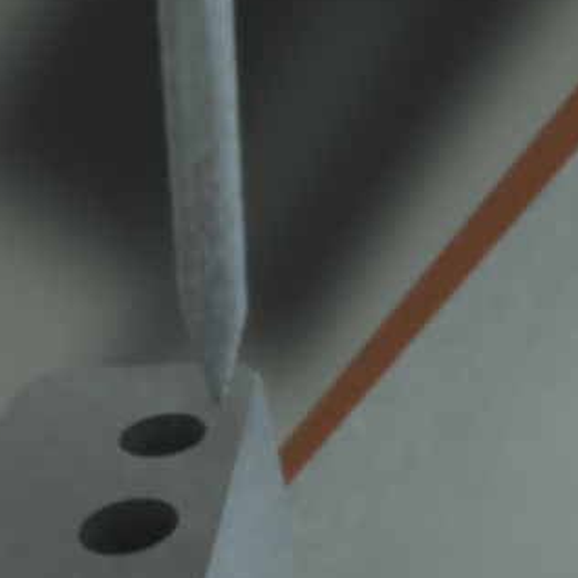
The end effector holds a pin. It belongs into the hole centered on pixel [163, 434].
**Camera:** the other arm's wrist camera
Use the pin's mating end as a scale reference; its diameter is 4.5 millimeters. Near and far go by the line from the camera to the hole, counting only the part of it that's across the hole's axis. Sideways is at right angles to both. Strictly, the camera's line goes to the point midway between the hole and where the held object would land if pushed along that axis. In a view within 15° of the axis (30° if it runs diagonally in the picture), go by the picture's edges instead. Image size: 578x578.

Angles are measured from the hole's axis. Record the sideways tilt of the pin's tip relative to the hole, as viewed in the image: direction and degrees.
Left, 10.5°
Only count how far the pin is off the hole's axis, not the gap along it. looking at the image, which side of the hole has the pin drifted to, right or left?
right
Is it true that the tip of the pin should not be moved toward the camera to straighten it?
Yes
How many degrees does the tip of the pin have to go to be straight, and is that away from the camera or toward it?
16.7°, away from the camera
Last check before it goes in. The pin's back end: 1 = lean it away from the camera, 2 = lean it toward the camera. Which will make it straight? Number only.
2
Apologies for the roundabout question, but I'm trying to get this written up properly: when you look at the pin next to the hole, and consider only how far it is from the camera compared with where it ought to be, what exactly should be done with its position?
Move it farther from the camera
